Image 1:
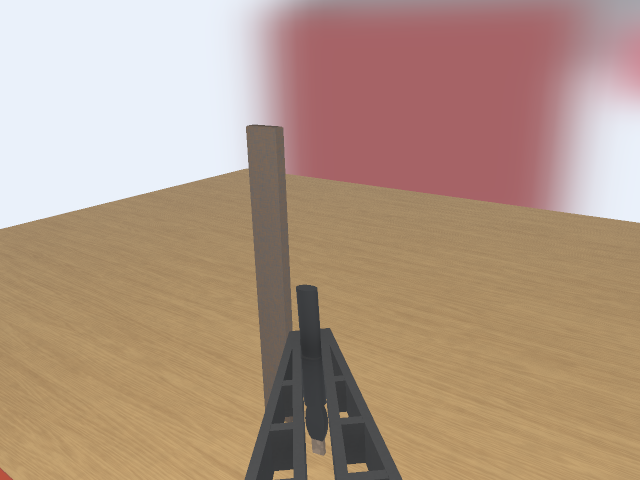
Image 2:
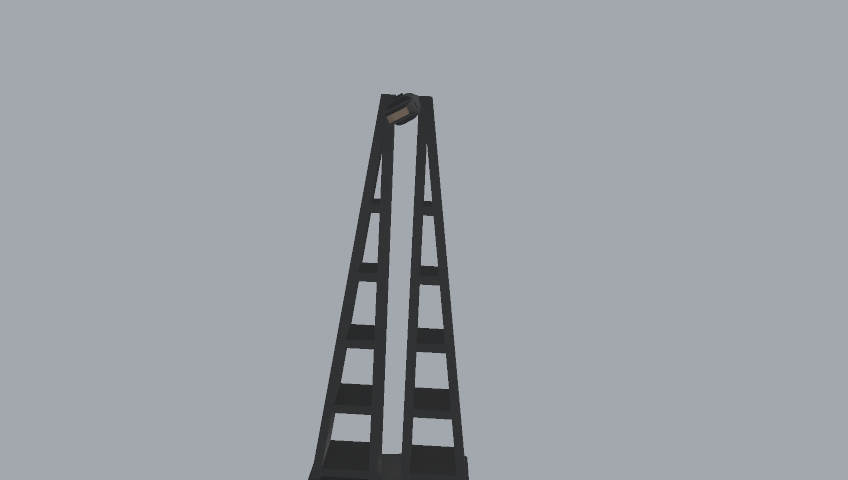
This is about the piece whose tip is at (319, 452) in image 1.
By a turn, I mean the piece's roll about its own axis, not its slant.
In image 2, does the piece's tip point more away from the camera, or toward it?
Toward
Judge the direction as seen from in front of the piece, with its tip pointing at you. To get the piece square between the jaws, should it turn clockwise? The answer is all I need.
Yes
